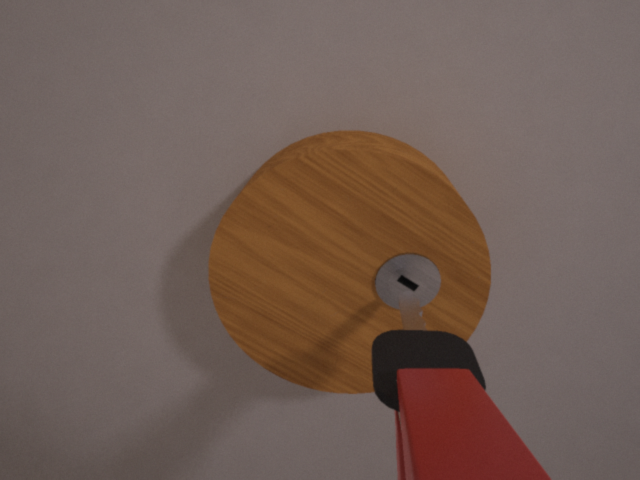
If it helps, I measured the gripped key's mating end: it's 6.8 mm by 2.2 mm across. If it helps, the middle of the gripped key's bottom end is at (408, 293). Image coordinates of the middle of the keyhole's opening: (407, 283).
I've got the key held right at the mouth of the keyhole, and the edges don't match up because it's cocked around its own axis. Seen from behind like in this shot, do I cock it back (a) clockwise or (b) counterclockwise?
a
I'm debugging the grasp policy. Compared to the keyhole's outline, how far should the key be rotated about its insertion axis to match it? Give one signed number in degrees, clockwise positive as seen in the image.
33.6°
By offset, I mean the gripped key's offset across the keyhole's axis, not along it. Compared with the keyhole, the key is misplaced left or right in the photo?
Left
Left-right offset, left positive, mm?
1 mm
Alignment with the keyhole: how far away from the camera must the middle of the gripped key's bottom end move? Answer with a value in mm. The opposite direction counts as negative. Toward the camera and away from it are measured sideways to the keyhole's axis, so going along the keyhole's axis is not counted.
0
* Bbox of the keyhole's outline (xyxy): [396, 274, 419, 291]
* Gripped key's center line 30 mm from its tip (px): (422, 357)
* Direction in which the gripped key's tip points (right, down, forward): [0.06, -0.42, 0.90]
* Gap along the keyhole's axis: 7 mm
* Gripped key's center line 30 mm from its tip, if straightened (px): (422, 357)
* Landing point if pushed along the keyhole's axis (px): (405, 283)
